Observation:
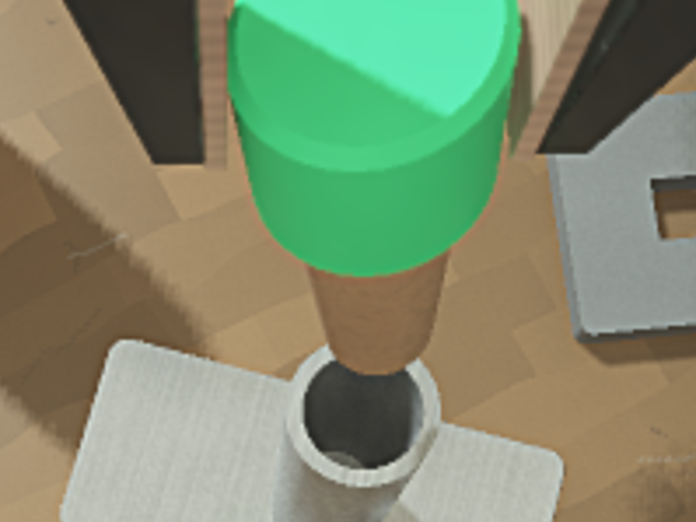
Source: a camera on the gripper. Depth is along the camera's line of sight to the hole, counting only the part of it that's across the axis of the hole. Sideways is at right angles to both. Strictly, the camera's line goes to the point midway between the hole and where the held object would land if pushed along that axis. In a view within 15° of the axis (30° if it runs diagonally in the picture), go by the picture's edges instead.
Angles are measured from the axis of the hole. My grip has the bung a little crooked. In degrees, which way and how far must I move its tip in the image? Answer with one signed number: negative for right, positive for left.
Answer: 9°
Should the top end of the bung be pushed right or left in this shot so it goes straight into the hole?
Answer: Right.
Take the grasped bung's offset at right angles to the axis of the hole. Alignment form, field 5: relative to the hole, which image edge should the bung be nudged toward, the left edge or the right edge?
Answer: Right edge
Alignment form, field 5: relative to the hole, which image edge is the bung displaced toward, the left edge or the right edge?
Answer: Left edge
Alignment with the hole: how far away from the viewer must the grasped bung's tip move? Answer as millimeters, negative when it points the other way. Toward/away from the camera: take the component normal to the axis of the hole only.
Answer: -4.4
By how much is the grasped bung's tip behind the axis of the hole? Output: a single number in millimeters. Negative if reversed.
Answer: +4.4
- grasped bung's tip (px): (378, 324)
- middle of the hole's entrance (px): (362, 410)
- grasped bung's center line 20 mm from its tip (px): (374, 213)
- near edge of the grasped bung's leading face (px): (360, 373)
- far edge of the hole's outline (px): (382, 355)
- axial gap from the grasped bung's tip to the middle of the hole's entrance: 12.9 mm
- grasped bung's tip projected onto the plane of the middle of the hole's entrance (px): (362, 370)
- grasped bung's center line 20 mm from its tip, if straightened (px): (412, 224)
